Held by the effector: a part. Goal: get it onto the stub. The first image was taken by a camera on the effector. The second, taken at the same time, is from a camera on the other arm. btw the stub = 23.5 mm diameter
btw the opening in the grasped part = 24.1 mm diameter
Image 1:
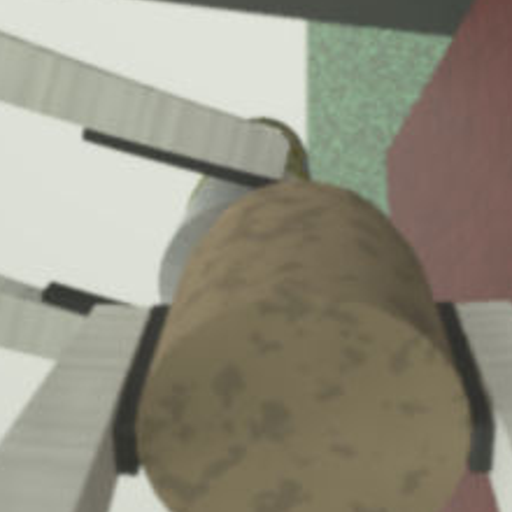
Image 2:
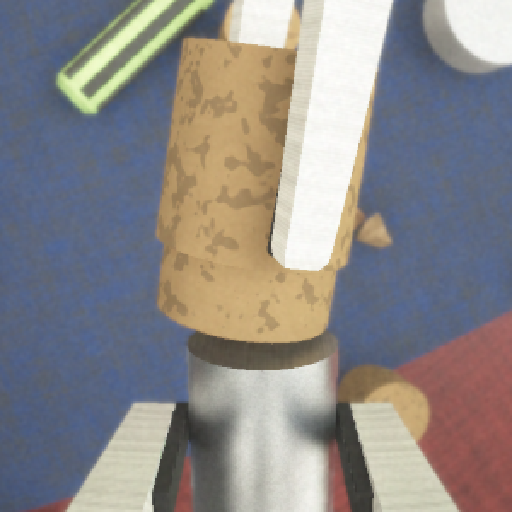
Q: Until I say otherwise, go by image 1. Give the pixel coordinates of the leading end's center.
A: [303, 279]

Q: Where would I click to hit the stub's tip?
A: [245, 285]

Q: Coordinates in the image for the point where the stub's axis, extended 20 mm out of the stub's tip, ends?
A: [239, 325]

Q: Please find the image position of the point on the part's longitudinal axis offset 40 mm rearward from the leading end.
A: [303, 428]

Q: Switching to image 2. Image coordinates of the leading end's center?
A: [241, 313]

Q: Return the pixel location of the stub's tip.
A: [262, 342]

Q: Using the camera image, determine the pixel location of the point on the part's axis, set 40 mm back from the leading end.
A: [278, 70]

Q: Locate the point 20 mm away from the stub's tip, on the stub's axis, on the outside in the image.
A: [262, 217]

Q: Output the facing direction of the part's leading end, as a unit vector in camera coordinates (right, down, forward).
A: [-0.15, 0.99, -0.01]

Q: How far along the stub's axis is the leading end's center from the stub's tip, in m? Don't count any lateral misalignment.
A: 0.0025 m

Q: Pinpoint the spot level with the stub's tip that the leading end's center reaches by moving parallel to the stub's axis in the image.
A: [241, 327]

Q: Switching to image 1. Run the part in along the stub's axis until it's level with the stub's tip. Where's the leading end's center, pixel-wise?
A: [302, 275]

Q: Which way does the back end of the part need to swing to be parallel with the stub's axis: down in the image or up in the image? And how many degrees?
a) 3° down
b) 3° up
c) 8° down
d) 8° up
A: d

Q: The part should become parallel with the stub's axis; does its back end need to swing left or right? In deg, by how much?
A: Right, 1°

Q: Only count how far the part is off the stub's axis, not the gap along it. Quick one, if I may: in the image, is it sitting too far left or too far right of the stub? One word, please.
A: right

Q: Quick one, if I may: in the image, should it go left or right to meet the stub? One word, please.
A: left

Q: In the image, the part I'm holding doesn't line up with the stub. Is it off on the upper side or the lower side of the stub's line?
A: upper

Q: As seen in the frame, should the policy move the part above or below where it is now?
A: Below

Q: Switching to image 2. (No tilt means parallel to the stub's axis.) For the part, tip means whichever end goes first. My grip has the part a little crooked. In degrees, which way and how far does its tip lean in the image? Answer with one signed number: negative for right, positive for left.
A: 8°

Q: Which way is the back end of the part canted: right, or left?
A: It's canted right.
